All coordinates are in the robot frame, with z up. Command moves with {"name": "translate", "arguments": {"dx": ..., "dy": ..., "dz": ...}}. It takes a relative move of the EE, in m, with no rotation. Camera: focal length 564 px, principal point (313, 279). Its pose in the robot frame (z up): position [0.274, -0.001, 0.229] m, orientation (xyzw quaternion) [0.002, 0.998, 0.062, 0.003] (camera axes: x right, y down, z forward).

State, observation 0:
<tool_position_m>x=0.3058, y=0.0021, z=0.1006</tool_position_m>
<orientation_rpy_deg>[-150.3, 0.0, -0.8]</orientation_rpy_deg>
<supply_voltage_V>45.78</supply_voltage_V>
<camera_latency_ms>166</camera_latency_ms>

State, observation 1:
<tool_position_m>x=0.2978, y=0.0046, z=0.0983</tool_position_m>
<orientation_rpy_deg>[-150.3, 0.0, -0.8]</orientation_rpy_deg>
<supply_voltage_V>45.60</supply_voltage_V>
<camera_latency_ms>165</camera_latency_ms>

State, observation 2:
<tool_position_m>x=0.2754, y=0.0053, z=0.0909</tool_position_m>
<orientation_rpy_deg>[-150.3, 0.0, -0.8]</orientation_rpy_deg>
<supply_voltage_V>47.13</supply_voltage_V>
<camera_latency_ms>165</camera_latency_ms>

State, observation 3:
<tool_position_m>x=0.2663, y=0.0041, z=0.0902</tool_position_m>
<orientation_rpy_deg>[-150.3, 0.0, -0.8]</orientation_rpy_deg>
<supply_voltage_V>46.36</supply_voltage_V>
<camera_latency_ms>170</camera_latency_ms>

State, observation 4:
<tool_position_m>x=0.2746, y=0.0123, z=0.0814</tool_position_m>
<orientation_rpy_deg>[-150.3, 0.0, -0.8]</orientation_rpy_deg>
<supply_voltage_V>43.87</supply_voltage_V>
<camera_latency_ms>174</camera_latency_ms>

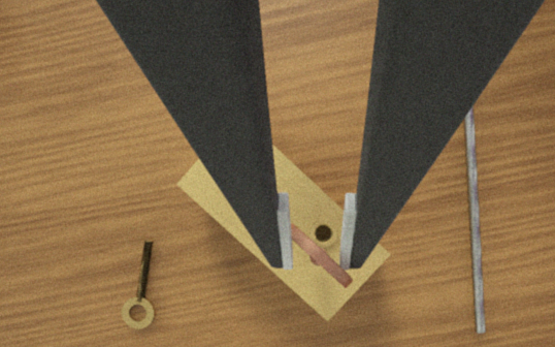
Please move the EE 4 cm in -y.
{"name": "translate", "arguments": {"dx": 0.0000, "dy": -0.0400, "dz": 0.0000}}
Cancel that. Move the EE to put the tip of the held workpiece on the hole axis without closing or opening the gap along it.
{"name": "translate", "arguments": {"dx": -0.0017, "dy": -0.0073, "dz": 0.0000}}
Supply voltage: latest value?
43.87 V
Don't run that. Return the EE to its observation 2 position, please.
{"name": "translate", "arguments": {"dx": 0.0008, "dy": -0.0070, "dz": 0.0095}}
